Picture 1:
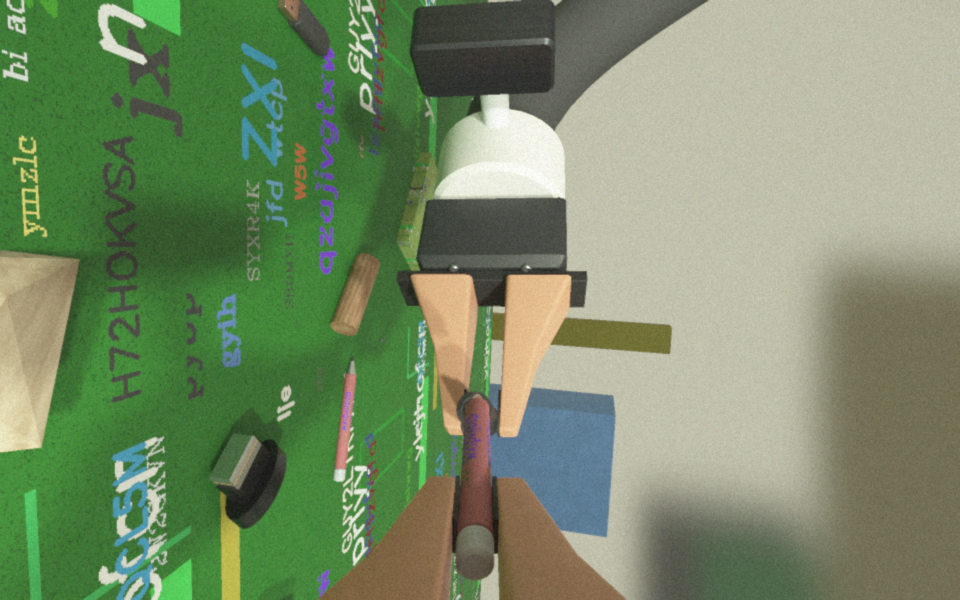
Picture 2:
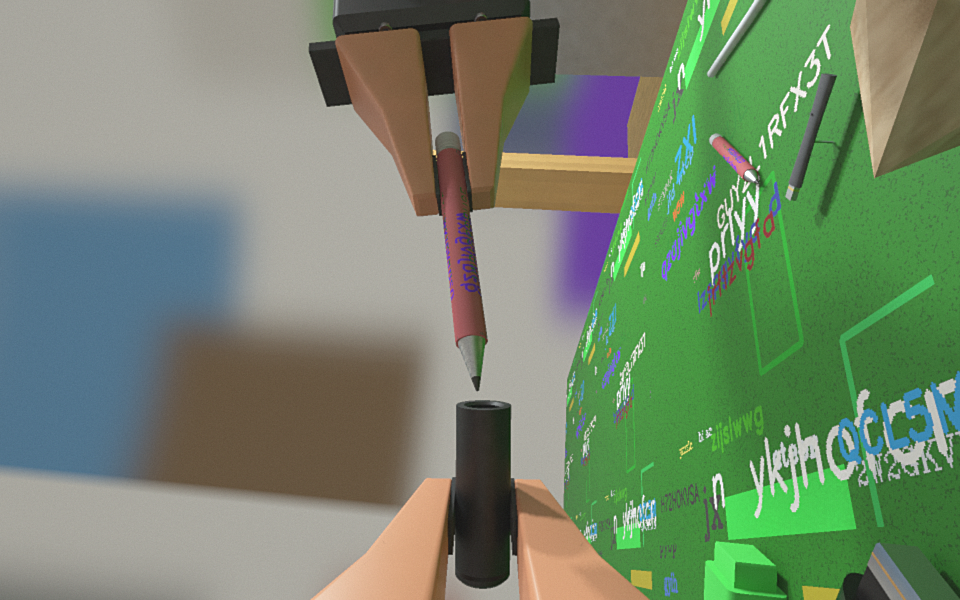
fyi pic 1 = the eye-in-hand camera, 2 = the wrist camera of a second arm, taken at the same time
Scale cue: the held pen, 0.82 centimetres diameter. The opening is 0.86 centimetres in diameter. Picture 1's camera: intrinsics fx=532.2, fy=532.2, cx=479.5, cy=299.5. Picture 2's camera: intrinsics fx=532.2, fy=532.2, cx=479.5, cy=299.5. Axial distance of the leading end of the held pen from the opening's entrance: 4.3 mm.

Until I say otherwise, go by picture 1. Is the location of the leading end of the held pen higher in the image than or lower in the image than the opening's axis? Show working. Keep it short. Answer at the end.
Leading end at (477, 393), opening at (474, 409)
Gap along the axis ≈ 4.3 mm
Pushed straight in, it lands at (478, 395)
Its miss has a component of 14.1 px up in the image
Scale that way ≈ 2.69 px/mm
Offset = 14.1 / 2.69 = 5.2 mm
So: higher

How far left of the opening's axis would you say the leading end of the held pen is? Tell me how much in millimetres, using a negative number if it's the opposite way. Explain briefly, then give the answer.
Leading end at (477, 393), opening at (474, 409)
Gap along the axis ≈ 4.3 mm
Pushed straight in, it lands at (478, 395)
Its miss has a component of 4.6 px right
Scale that way ≈ 2.65 px/mm
Offset = 4.6 / 2.65 = 1.7 mm
So: -1.7

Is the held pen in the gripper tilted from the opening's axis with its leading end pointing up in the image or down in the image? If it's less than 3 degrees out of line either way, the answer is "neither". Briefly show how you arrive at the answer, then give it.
Leading end at (477, 393)
50 mm back along its center line: (476, 465)
If it were straight, that would be at (455, 365)
The difference has a component of 97.5 px down in the image
At about 3.64 px/mm, that's 97.5 / 3.64 = 26.8 mm
Its rear end leans asin(26.8 / 50) = 32° that way, so its leading end points up in the image
So: up

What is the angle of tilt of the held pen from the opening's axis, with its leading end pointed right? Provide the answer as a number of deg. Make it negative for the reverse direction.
-6

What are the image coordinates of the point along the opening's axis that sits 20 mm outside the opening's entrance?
(466, 401)

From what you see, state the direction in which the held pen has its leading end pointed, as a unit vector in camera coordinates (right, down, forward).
[0.00, -0.23, 0.97]

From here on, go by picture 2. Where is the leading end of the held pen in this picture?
(477, 390)

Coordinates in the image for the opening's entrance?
(483, 404)

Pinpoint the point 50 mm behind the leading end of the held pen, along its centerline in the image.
(458, 230)

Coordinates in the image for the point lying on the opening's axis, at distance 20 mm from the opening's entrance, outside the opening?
(484, 323)

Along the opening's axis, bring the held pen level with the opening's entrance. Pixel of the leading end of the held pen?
(477, 408)
